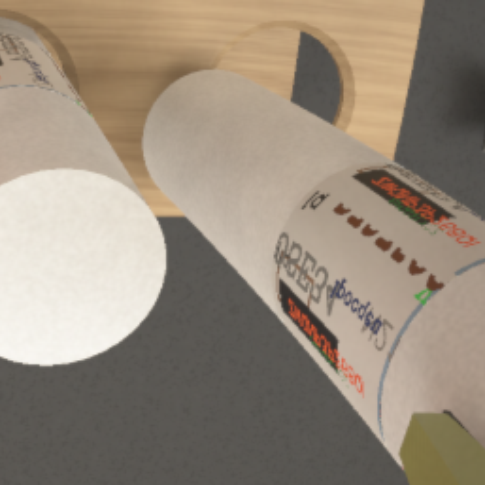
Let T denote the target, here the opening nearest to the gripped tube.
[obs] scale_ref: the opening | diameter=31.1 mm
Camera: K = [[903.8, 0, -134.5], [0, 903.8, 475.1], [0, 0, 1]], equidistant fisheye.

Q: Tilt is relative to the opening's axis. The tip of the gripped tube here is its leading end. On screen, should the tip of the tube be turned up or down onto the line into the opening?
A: up

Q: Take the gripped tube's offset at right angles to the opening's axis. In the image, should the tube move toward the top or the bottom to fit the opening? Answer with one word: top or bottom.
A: top

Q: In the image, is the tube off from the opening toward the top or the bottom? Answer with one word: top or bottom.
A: bottom

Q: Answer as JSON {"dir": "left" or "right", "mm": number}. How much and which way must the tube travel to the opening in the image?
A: {"dir": "right", "mm": 16.5}

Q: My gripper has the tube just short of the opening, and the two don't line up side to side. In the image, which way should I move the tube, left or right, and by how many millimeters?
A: Right, 16.5 mm

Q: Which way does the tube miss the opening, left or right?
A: left
